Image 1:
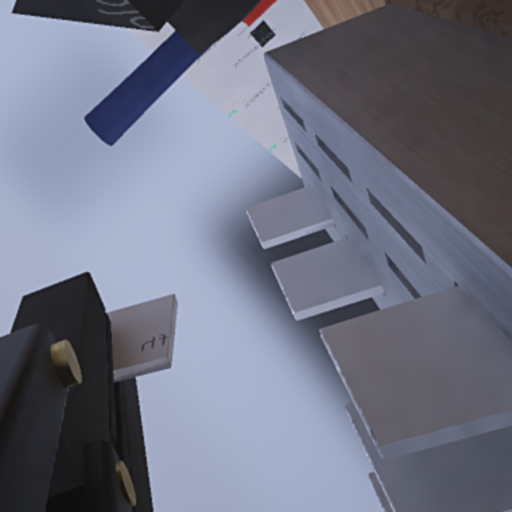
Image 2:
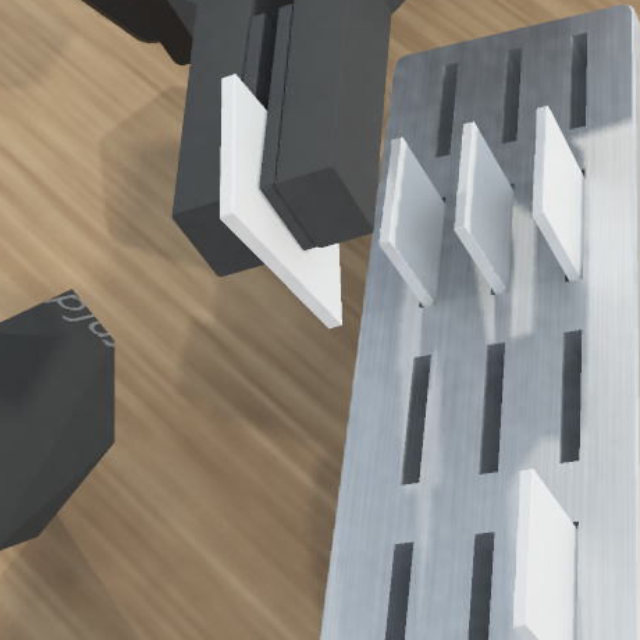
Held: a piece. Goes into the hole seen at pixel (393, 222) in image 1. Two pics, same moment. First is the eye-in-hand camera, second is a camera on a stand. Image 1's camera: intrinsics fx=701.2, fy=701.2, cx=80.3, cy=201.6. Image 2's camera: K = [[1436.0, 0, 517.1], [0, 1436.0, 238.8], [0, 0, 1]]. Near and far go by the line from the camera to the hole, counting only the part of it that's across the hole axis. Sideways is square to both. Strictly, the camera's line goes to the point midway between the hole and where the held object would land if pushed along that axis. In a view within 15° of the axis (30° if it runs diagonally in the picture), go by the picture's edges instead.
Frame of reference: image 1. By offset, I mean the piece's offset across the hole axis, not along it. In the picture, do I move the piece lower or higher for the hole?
Move it higher in the picture.
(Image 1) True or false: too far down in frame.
True
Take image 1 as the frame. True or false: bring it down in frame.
False
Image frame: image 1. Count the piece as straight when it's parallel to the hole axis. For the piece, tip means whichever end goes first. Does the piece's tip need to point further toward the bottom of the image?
No
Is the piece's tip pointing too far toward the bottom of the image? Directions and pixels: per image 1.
Yes
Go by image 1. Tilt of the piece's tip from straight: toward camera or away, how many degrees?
Toward, 5°
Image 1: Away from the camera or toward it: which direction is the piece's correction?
Away from the camera.
